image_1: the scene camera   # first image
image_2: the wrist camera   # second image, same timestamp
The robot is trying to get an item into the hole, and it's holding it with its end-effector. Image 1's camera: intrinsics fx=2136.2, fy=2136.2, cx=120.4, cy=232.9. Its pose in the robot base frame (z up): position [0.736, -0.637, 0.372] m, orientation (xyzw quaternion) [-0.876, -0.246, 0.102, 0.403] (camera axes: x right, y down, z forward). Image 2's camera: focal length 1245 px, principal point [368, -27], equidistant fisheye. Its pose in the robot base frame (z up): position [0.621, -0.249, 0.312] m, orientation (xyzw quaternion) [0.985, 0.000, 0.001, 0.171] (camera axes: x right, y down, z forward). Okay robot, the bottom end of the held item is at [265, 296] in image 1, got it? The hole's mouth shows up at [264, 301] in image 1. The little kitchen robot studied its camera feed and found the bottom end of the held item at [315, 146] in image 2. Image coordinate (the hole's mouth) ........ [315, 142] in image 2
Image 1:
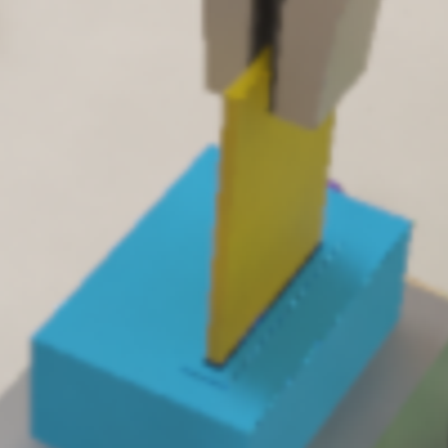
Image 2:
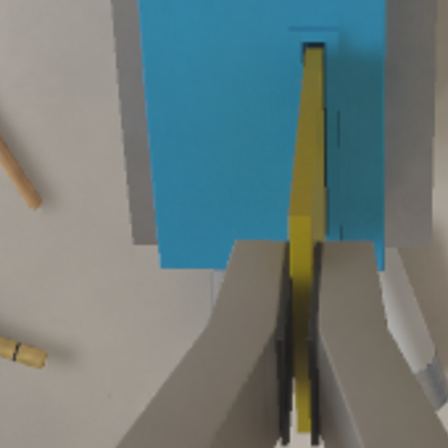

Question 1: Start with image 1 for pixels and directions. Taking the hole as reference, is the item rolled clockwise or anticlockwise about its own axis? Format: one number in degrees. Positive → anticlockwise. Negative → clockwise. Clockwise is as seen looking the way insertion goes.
0.0
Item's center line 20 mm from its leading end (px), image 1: [272, 217]
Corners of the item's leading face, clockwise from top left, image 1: [307, 233], [322, 238], [220, 364], [204, 358]
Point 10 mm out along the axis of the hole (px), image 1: [268, 262]
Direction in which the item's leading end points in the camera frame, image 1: [-0.02, 0.75, 0.66]
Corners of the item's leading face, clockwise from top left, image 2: [305, 48], [322, 48], [325, 236], [310, 236]
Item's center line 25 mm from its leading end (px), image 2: [311, 211]
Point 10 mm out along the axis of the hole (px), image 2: [313, 166]
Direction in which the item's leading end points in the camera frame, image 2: [-0.01, -0.34, 0.94]
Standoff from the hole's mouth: 1.4 mm
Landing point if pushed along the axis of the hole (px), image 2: [316, 143]
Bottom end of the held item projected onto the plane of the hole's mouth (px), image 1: [264, 301]
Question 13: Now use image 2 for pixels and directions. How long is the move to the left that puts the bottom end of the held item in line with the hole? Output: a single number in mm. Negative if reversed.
0.2
